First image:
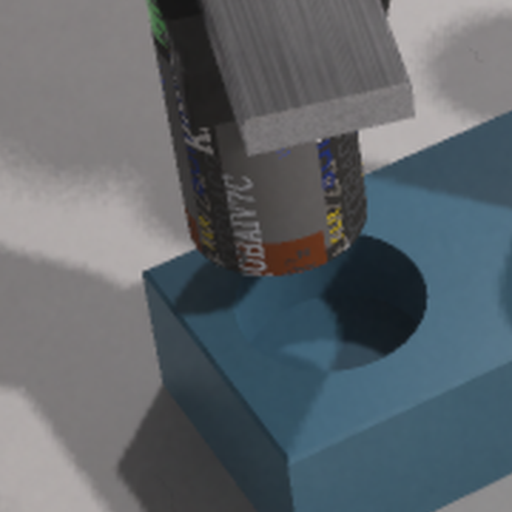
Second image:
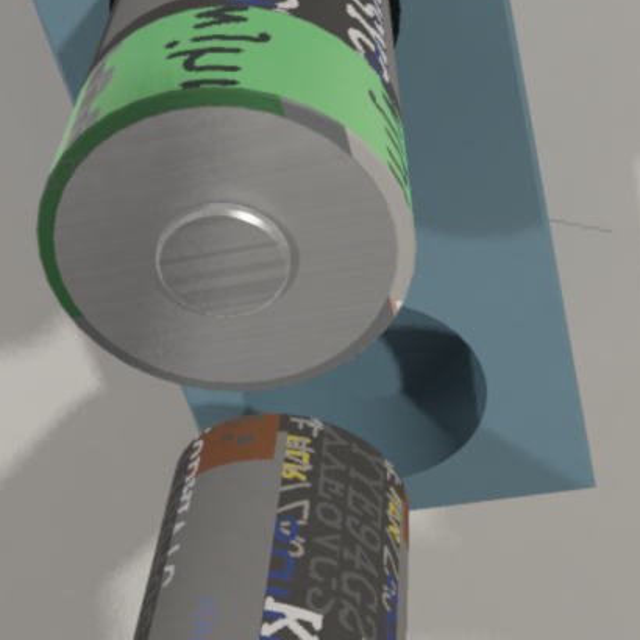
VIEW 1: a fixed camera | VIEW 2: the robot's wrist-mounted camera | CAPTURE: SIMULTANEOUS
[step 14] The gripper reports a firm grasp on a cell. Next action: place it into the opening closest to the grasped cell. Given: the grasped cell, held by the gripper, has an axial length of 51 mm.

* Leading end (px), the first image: [278, 218]
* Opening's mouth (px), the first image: [331, 300]
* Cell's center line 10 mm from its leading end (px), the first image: [270, 165]
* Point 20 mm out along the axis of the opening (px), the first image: [319, 203]
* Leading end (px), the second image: [289, 497]
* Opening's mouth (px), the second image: [363, 395]
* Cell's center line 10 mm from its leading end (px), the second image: [279, 577]
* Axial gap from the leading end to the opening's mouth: 10.7 mm
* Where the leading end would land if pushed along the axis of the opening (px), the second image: [292, 423]
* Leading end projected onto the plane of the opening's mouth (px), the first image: [285, 269]
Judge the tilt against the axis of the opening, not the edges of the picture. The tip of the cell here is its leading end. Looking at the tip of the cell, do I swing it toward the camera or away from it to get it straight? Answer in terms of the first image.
Away
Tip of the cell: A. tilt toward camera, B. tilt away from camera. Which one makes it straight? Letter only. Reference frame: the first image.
B
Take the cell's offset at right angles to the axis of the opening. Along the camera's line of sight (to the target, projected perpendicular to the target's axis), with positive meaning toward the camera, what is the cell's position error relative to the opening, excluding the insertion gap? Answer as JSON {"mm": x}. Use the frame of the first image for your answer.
{"mm": -7.4}
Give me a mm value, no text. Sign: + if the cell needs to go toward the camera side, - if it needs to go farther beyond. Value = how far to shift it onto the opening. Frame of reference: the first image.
7.4
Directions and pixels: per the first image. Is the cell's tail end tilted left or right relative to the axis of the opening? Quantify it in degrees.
1° left
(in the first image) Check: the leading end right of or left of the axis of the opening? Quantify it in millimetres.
6.1 mm left
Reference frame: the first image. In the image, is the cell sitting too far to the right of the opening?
No
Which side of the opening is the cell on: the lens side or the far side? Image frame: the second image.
the far side
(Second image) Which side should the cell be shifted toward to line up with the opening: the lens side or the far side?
the lens side
